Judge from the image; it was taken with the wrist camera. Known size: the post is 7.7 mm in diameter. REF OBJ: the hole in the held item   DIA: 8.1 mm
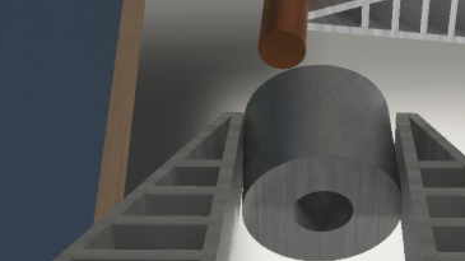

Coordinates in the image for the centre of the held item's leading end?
(316, 119)

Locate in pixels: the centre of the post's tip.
(281, 50)

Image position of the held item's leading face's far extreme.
(312, 169)

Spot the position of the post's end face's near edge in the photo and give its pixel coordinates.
(282, 30)

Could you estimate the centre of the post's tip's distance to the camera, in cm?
14.0 cm

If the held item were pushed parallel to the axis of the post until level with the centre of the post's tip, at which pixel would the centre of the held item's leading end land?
(318, 55)

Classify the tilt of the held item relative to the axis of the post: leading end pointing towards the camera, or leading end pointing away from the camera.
Towards

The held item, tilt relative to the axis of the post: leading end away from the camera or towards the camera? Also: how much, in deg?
Towards, 2°

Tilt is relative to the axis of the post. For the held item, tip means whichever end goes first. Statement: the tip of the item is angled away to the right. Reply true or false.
false

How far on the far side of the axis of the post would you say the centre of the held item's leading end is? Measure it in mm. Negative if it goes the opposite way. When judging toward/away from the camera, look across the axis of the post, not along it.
0.6
